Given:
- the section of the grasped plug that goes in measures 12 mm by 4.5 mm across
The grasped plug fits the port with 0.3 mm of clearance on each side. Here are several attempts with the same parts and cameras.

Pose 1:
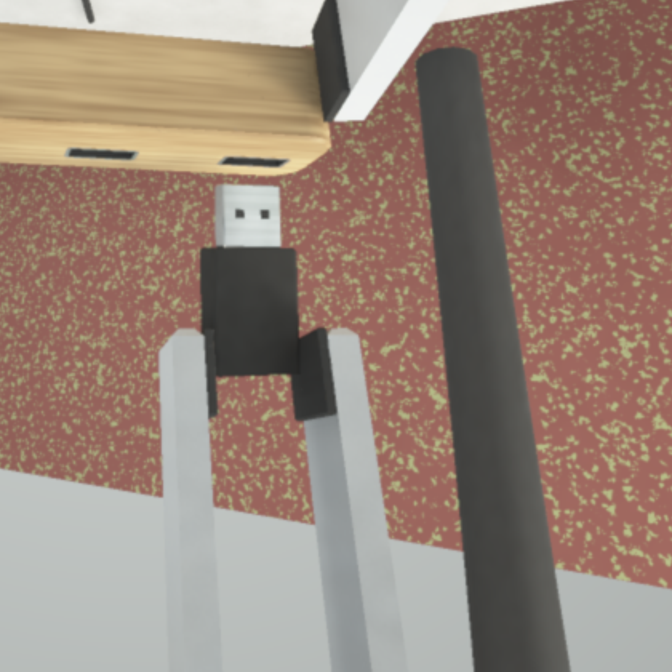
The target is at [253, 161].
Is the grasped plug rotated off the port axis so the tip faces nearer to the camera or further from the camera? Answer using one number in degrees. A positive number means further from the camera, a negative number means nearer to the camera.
-10

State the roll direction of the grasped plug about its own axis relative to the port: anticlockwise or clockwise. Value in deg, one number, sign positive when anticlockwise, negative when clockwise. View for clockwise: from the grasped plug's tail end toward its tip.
-4

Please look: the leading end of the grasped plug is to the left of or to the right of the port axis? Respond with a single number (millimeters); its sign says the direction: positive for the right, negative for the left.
-1.6
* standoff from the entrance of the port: 5.3 mm

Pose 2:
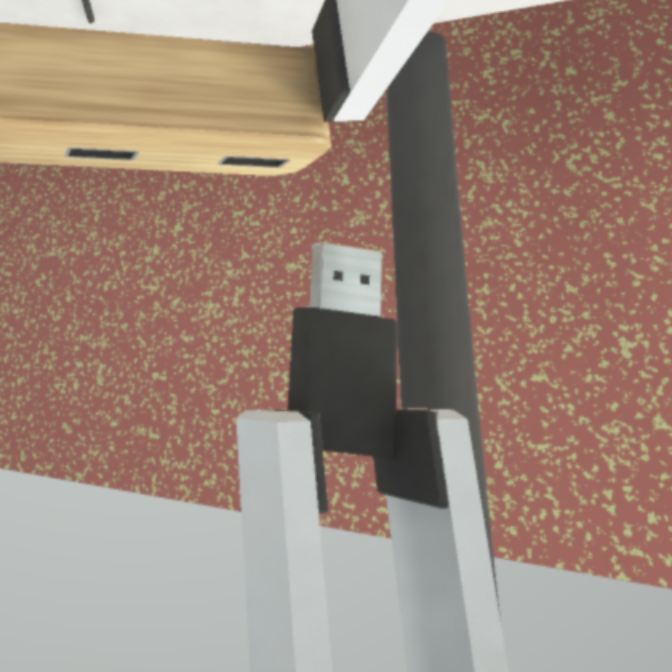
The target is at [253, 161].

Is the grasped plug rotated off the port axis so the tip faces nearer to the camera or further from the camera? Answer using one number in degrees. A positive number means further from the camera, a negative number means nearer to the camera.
-3

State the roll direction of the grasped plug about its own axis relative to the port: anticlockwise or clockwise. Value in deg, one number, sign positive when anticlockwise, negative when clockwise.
0

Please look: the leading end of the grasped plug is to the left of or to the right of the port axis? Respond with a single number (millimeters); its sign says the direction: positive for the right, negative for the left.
16.3
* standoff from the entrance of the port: 18.0 mm

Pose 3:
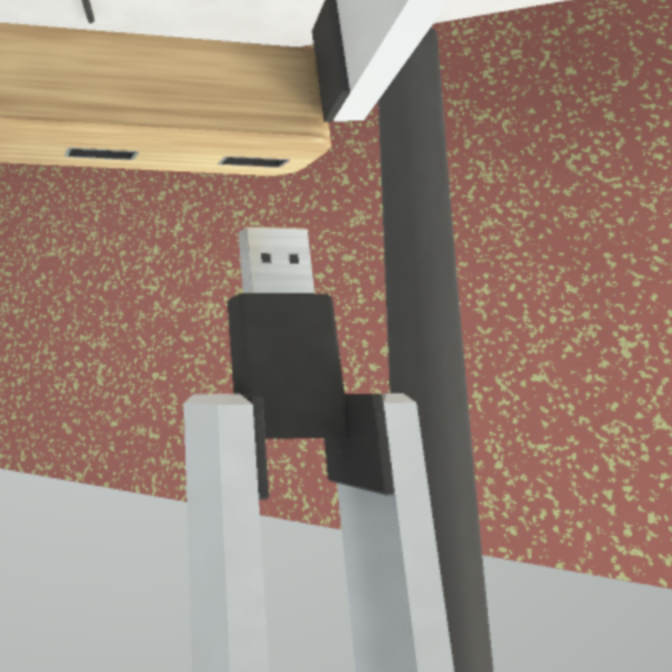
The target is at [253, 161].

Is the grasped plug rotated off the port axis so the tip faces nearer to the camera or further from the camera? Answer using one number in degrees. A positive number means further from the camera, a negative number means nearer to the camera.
2

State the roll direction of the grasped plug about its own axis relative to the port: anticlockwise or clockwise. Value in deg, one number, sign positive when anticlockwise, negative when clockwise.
0

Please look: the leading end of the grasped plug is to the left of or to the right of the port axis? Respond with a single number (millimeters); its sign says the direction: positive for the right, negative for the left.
2.6
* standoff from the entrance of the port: 15.3 mm

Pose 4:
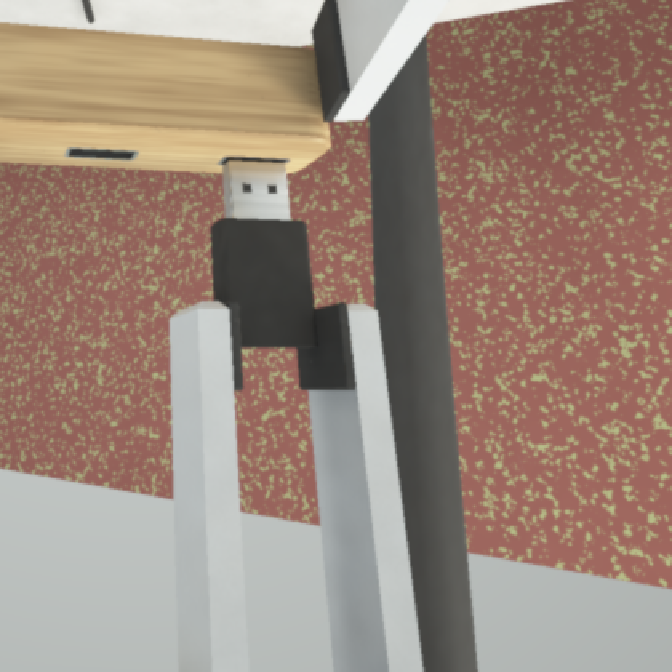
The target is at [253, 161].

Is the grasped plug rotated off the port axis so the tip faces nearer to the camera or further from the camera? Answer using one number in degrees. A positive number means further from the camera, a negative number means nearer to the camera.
0

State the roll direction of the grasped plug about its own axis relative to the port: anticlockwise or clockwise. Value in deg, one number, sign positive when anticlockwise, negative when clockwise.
0

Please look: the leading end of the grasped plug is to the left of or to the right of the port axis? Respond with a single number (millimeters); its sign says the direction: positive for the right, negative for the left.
0.0
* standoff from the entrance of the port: 0.4 mm

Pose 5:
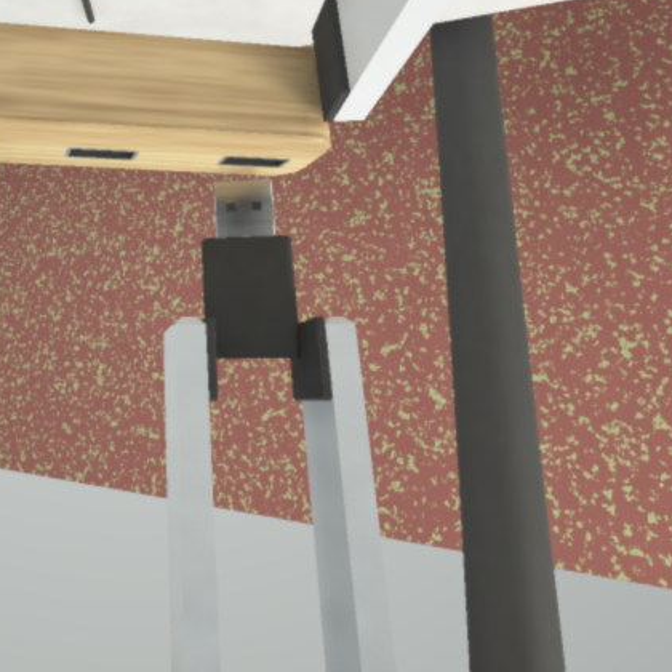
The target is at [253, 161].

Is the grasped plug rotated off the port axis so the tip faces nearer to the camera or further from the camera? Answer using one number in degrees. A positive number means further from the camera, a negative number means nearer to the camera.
-2

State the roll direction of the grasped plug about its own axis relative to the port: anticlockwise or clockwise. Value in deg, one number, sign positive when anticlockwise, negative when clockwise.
20

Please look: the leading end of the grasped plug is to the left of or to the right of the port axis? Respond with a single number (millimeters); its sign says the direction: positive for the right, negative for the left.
-2.5
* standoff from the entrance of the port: 2.1 mm

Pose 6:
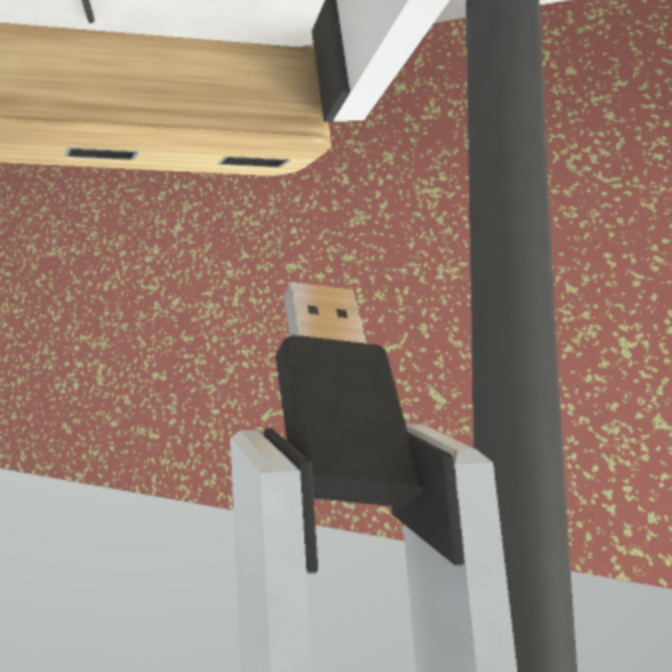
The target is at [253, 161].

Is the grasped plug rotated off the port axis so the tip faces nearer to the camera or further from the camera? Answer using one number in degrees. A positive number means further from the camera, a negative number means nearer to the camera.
29

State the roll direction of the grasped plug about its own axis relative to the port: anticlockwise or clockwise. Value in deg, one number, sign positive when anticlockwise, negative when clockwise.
2

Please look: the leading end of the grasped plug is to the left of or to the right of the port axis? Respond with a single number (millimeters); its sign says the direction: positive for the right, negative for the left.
10.1
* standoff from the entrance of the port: 26.2 mm

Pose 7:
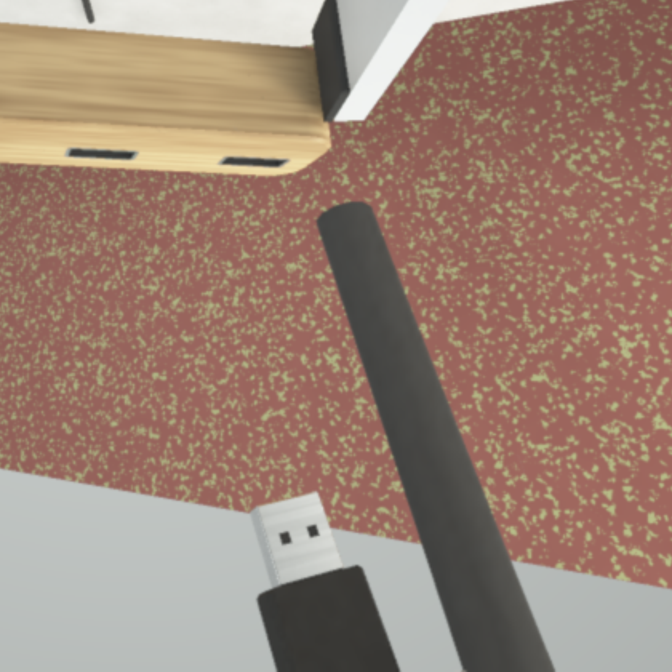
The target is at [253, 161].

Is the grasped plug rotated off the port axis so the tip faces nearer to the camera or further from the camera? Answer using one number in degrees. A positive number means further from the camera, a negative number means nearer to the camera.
14

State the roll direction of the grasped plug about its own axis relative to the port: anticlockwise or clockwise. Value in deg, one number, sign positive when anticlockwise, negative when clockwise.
-1

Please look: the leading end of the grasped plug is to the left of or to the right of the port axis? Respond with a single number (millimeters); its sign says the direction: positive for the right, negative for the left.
0.9
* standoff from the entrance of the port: 61.2 mm
